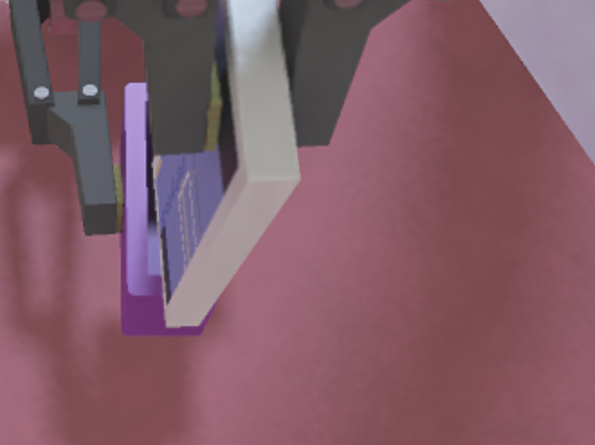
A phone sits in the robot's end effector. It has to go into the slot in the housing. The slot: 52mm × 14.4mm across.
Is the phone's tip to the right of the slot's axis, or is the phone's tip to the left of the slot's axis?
Right

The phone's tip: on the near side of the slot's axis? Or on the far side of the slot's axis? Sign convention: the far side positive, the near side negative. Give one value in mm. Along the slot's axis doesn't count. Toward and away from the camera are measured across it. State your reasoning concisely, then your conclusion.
Tip at (174, 243), slot at (172, 185)
Gap along the axis ≈ 0.9 mm
Pushed straight in, it lands at (174, 243)
Its miss has a component of 56.6 px to the near side
Scale that way ≈ 3.41 px/mm
Offset = 56.6 / 3.41 = 16.6 mm
=> -16.6

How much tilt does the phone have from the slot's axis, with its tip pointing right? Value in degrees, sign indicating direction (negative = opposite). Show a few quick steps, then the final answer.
Tip at (174, 243)
50 mm back along its center line: (203, 177)
If it were straight, that would be at (194, 172)
The difference has a component of 10.1 px right
At about 4.48 px/mm, that's 10.1 / 4.48 = 2.3 mm
Its tail end leans asin(2.3 / 50) = 3° that way, so its tip points left
=> -3

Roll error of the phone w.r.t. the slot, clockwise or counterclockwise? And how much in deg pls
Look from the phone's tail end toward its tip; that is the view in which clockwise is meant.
Counterclockwise, 3°

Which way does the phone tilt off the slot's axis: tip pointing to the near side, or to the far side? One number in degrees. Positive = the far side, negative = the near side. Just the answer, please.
1
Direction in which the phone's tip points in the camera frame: [-0.05, 0.32, 0.95]
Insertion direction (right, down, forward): [-0.01, 0.34, 0.94]
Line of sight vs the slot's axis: 22°
